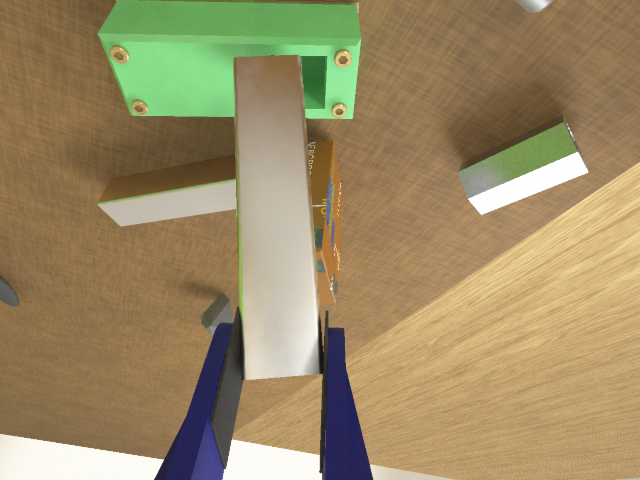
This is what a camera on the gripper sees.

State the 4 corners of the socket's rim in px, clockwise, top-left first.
x=264, y=55, x=327, y=56, x=325, y=109, x=269, y=108
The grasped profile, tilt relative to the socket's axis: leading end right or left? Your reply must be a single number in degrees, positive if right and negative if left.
-6.7
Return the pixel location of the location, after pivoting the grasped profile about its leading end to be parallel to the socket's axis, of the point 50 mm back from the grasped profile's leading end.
x=256, y=196
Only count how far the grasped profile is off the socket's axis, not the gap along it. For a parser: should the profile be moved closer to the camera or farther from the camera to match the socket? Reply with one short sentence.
It should be moved farther from the camera.
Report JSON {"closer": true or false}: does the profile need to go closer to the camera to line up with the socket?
{"closer": false}
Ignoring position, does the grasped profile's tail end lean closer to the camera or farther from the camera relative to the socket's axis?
Farther
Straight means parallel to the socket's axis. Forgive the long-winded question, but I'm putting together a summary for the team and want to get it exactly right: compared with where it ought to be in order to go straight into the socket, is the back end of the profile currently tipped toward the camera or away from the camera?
Away
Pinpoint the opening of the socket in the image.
x=296, y=83
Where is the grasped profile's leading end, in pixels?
x=269, y=77
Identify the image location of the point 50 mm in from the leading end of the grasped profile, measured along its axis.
x=277, y=230
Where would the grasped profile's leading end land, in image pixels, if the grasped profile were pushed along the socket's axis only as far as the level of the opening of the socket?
x=271, y=59
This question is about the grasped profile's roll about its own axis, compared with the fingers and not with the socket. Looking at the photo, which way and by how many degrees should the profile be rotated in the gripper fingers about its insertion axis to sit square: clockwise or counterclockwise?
counterclockwise, 2.1°
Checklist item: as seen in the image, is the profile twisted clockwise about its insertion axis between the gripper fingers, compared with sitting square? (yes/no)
Yes
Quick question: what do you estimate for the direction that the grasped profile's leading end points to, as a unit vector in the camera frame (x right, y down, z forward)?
[-0.08, -0.96, 0.26]
